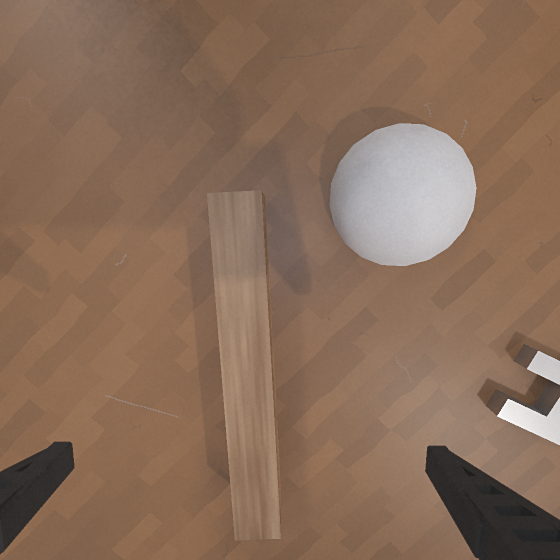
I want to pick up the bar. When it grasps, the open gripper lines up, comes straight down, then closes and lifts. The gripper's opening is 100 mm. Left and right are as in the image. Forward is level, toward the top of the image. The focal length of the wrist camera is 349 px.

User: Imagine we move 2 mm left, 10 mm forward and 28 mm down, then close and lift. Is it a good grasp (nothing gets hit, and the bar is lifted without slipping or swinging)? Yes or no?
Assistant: No

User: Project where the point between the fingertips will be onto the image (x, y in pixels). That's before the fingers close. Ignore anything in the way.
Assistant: [250, 380]

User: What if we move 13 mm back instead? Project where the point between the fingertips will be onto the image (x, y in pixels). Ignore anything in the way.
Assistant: [250, 498]

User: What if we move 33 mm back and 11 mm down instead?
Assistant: [254, 523]
